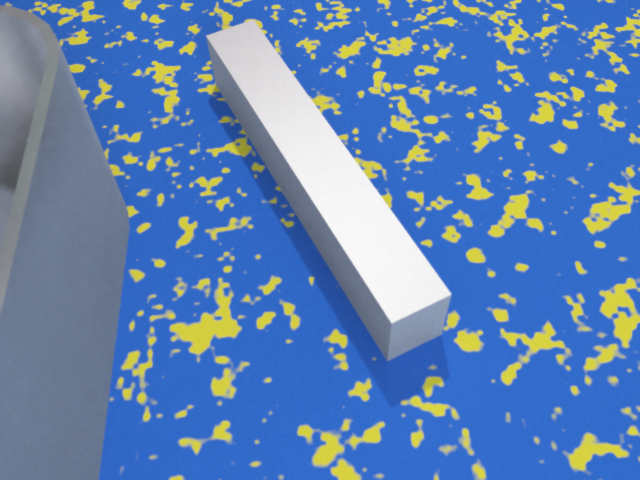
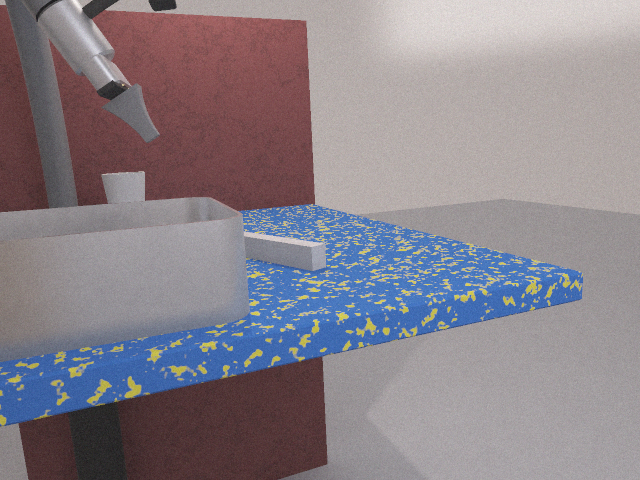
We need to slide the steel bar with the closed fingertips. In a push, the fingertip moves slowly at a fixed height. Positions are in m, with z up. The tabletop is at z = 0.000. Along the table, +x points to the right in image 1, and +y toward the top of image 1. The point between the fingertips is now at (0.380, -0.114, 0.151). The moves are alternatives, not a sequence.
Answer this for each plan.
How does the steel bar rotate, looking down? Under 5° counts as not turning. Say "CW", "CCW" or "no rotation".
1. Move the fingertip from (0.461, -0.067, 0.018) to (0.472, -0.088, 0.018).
no rotation
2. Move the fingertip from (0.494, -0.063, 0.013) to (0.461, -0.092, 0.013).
CCW
